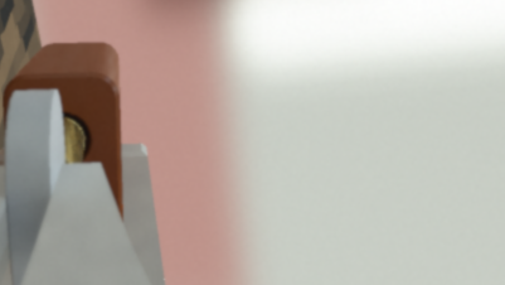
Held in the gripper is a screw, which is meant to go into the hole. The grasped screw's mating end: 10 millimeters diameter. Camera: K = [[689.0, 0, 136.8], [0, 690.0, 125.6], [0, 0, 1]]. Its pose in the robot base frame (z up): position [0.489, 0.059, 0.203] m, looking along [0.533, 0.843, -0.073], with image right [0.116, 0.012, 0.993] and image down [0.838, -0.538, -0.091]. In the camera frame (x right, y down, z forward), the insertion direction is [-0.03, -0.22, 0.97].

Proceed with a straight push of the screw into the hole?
Yes. It's lined up and straight, so slide it straight in.
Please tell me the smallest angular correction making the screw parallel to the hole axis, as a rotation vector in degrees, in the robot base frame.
[0, 0, 0]
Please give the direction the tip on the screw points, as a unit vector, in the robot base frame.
[0.33, 0.94, -0.08]
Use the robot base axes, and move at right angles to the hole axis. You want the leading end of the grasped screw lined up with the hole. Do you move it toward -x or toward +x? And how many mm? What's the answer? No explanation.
+x, 0.1 mm
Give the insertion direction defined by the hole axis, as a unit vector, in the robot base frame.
[0.33, 0.94, -0.08]
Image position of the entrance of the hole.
(62, 140)
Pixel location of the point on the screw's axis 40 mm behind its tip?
(38, 207)
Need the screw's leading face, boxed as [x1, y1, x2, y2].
[36, 117, 84, 162]
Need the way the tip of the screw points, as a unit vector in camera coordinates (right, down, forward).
[-0.03, -0.22, 0.97]
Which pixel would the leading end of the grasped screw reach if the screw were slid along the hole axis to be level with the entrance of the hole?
(60, 139)
